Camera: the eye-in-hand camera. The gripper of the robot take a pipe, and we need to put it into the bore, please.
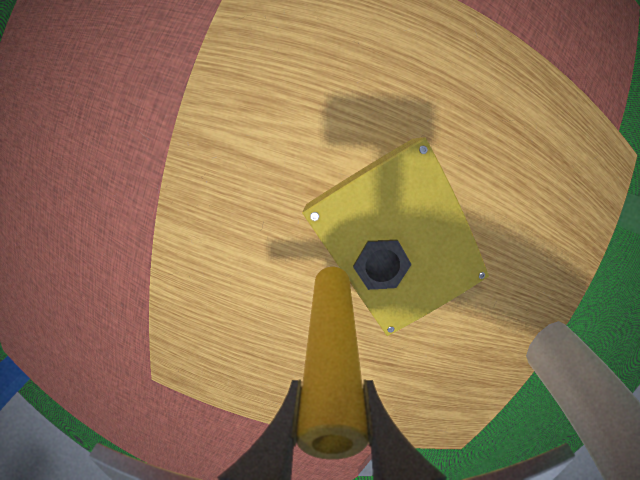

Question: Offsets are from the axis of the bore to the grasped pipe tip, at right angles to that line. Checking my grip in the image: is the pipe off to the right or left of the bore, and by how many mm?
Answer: Left, 32 mm
